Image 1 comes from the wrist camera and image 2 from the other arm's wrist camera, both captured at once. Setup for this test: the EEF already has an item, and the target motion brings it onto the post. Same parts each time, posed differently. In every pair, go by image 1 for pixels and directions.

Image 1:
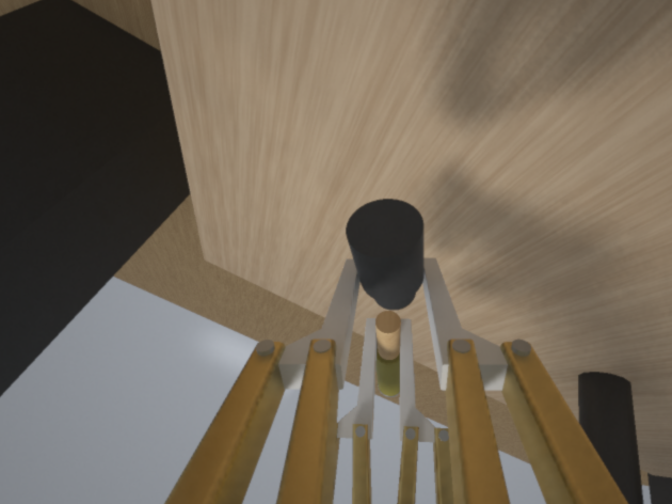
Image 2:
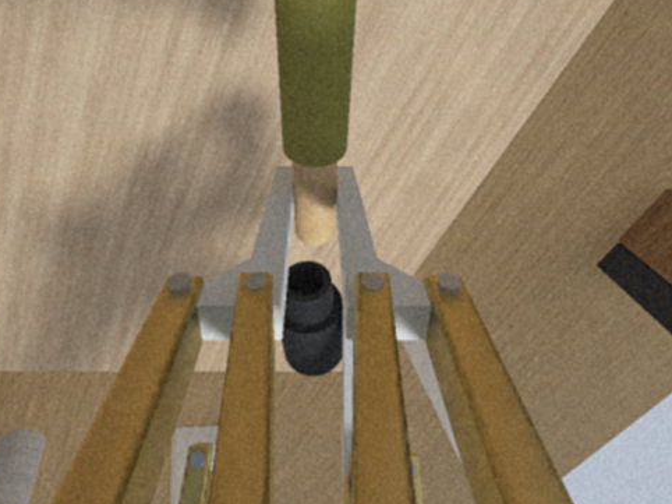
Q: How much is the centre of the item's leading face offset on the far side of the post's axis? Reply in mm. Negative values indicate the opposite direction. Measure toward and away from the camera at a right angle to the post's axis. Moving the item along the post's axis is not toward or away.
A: 0.1
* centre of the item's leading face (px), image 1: x=394, y=291
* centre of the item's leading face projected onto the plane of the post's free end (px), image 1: x=394, y=321

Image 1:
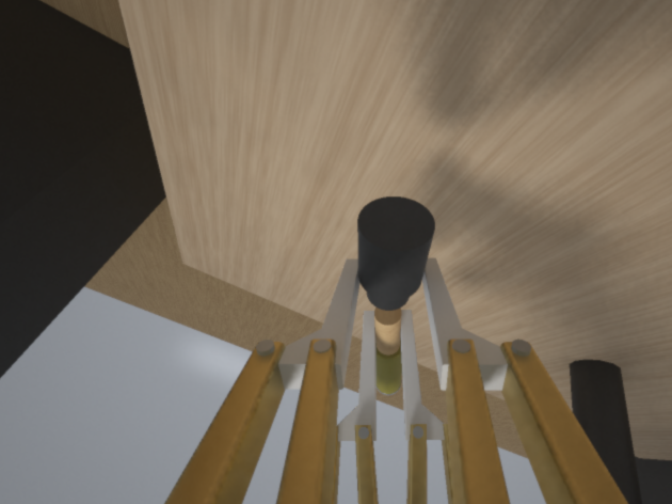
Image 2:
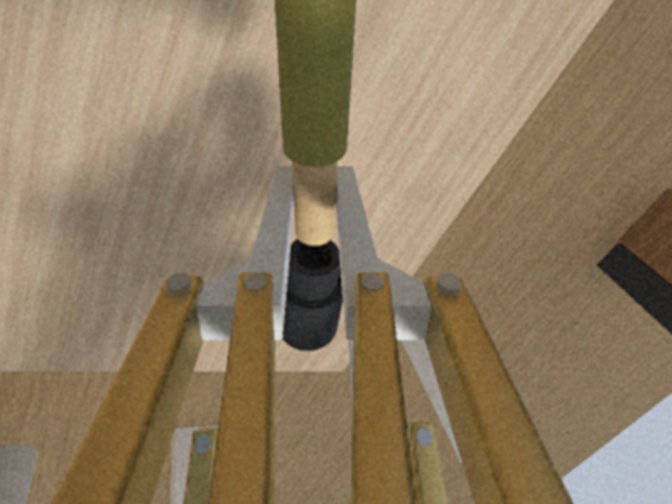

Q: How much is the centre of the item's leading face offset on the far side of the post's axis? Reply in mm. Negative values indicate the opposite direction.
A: 1.9
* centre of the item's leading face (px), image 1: x=388, y=291
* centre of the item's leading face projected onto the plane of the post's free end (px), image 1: x=388, y=309

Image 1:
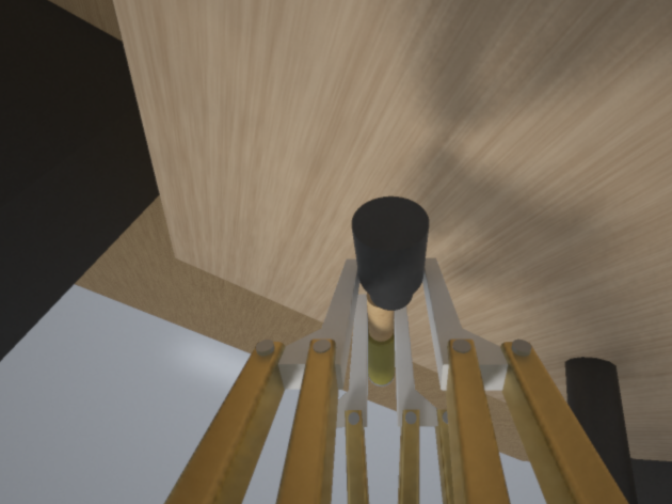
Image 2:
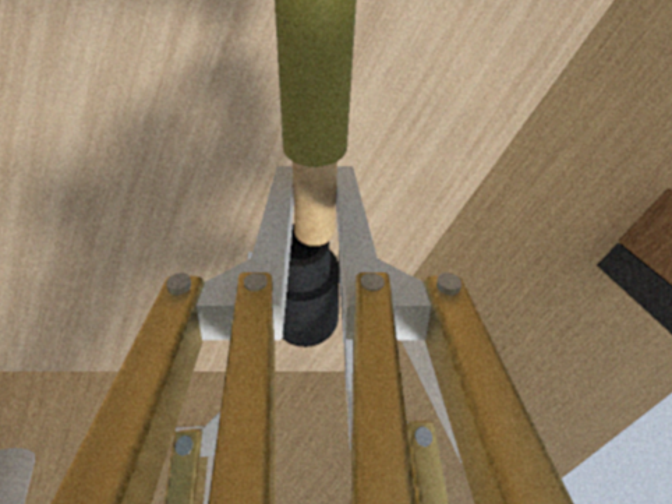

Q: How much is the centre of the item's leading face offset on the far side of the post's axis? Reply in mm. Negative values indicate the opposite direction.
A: -1.3
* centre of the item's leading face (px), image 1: x=391, y=292
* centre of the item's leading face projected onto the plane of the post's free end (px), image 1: x=391, y=298

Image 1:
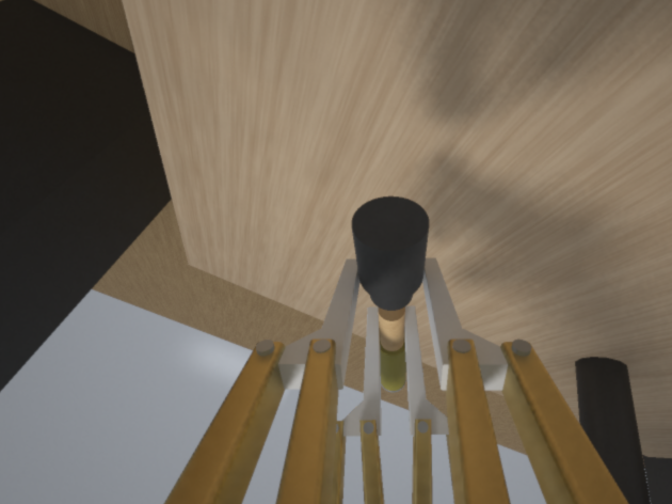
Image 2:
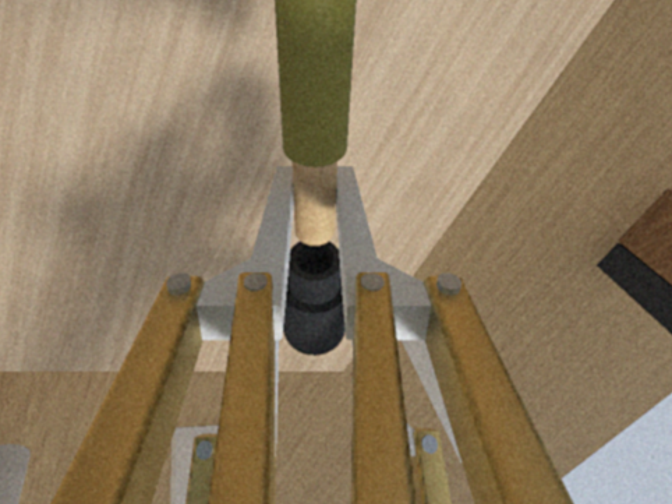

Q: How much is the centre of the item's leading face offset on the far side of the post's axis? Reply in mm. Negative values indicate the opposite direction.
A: 0.0
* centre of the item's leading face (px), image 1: x=391, y=292
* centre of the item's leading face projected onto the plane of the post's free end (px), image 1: x=391, y=309
